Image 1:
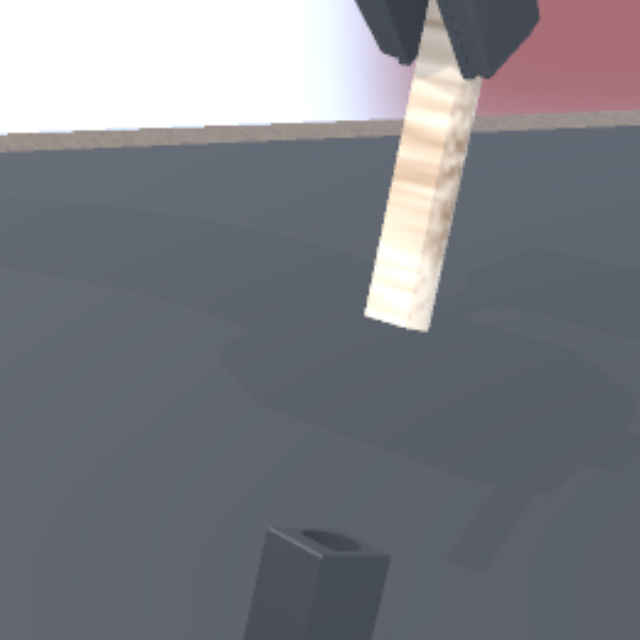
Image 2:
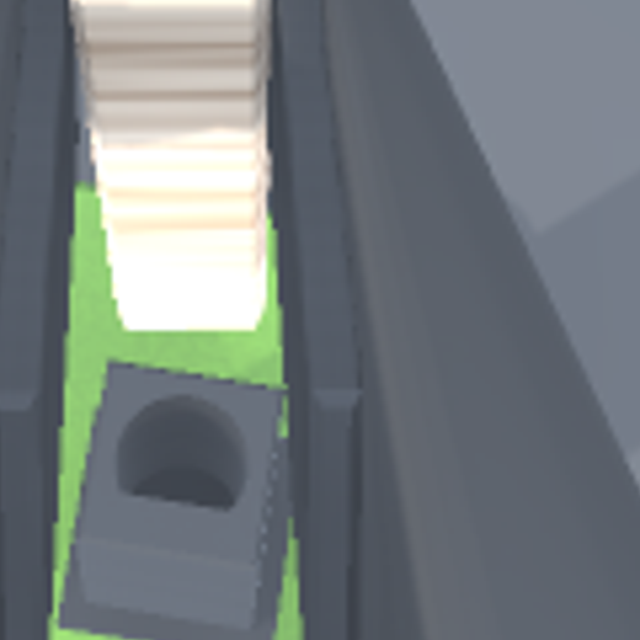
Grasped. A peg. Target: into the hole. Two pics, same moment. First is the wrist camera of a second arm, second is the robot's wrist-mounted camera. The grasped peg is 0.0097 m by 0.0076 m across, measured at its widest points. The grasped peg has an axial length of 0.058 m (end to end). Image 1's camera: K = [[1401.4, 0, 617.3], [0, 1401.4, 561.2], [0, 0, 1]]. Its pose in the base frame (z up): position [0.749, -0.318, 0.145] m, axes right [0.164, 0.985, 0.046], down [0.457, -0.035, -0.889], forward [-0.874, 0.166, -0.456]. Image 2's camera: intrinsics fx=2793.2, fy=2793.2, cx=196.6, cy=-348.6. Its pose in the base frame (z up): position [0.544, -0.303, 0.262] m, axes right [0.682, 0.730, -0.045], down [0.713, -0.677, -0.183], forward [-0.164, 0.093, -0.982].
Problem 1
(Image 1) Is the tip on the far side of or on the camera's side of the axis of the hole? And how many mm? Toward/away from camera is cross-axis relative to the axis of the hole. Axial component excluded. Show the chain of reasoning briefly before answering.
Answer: Image 1: tip at [396, 323], hole at [329, 541]
Image 2: tip at [191, 286], hole at [181, 462]
Let g be the gap along the axis, d the offset away from image 1's camera, and s the offset to the right in image 1
s ≈ 2.5 mm
In image 1 it looks 34.2 mm out along the axis: 0.97 g + 0.25 d = 34.2
In image 2 it looks 10.9 mm out along the axis: 0.22 g + 0.76 d + 0.62 s = 10.9
Solving: g = 34.7 mm, d = 2.3 mm
So: Far side, 2.3 mm
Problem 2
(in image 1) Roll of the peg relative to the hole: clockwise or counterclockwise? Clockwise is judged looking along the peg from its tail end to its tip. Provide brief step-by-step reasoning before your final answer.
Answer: Across its tip, its midline runs from [372, 315] to [421, 330]
Matched to the hole, that would run from [375, 316] to [417, 330]
So it's rolled about 10° counterclockwise
So: Counterclockwise
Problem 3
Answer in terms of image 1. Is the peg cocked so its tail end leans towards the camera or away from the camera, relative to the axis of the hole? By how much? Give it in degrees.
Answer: Away, 1°
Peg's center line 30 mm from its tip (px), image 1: [438, 121]
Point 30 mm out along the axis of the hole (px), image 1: [372, 351]
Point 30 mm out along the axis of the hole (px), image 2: [182, 357]
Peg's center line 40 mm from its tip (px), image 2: [175, 63]
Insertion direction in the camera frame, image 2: [-0.01, 0.48, 0.88]
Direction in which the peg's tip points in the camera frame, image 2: [0.02, 0.49, 0.87]
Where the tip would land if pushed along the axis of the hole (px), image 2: [189, 417]
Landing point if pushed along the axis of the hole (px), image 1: [347, 541]
